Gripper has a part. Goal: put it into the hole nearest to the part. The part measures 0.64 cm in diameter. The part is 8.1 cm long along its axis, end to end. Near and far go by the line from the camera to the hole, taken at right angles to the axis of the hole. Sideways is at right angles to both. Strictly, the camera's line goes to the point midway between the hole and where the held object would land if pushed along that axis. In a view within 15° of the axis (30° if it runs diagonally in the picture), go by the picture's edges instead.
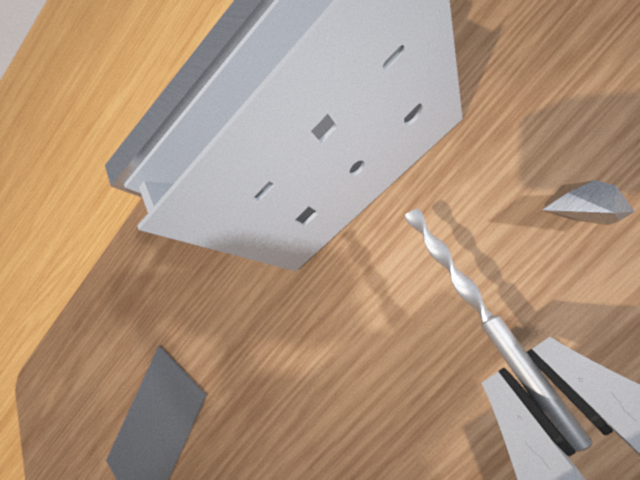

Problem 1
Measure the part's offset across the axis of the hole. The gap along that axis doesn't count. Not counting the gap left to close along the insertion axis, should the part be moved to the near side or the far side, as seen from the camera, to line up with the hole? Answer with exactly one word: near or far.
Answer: near

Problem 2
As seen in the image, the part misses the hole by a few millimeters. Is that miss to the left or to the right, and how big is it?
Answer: To the right, 2.9 mm

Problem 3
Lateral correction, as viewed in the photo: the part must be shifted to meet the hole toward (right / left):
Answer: Left

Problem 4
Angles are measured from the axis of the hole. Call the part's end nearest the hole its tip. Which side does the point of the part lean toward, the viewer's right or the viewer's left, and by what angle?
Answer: The viewer's right, 7.8°
